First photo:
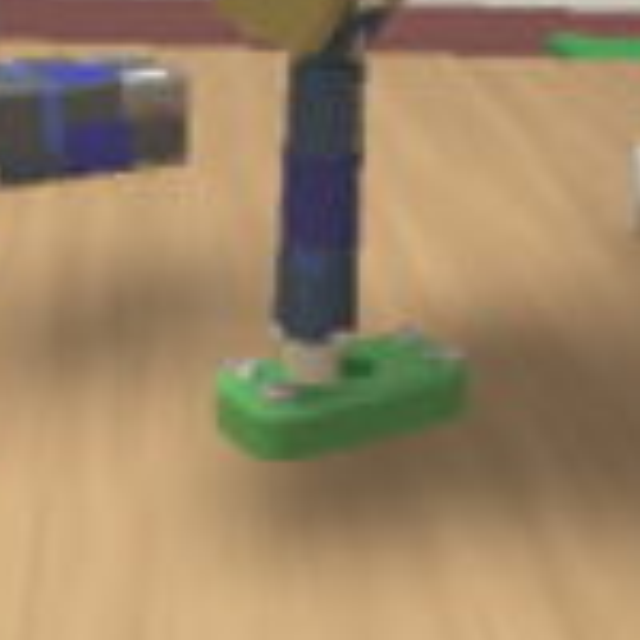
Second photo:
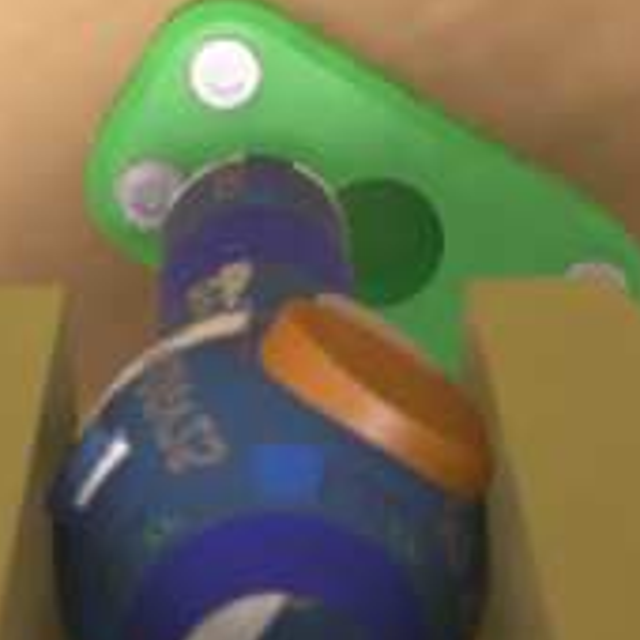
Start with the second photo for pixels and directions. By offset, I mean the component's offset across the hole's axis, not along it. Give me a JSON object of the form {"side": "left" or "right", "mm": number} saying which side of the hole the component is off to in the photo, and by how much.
{"side": "left", "mm": 10}
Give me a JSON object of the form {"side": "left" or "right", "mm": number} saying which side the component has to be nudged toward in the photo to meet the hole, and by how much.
{"side": "right", "mm": 10}
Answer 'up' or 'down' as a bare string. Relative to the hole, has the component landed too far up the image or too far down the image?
up
